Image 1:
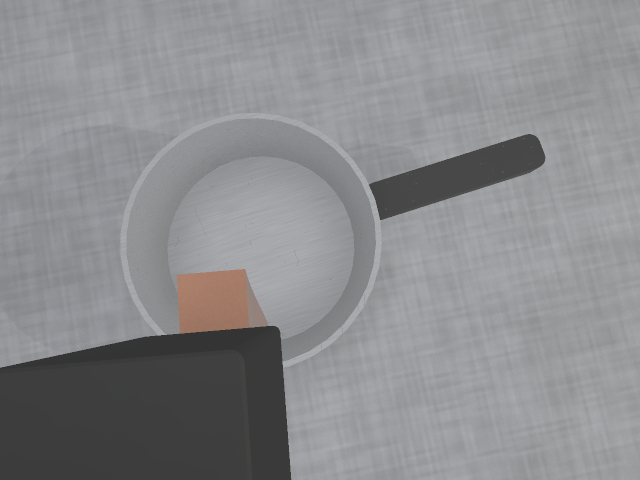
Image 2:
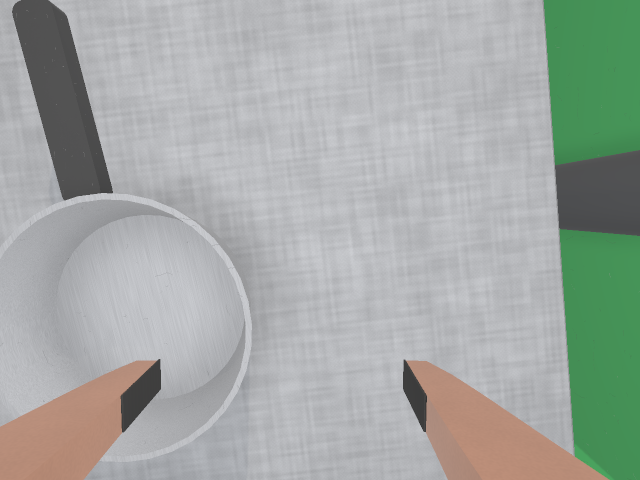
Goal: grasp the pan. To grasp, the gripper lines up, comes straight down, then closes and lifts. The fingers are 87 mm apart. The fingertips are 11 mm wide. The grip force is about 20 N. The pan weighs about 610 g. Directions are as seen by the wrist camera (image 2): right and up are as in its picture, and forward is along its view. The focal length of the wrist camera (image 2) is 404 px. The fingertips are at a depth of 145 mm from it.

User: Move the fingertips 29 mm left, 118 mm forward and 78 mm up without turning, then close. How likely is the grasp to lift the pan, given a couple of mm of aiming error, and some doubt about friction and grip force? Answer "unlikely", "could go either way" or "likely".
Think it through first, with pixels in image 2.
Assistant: Open fingertips: (188, 193) and (321, 194)
Their height above the table: 15 mm
Way in: a finger hits the pan at (148, 200).
Answer: unlikely
